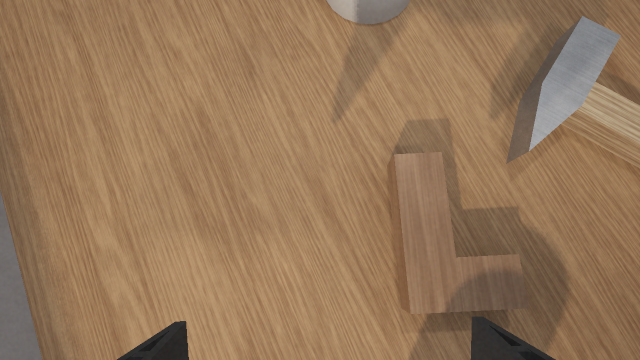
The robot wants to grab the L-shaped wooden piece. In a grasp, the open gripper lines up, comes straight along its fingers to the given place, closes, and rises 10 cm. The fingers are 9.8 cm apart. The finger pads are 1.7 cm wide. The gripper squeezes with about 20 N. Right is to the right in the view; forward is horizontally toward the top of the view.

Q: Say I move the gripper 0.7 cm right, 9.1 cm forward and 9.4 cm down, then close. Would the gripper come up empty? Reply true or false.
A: true

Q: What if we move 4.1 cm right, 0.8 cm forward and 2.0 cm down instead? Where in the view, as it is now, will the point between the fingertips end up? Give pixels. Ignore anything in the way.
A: (430, 309)
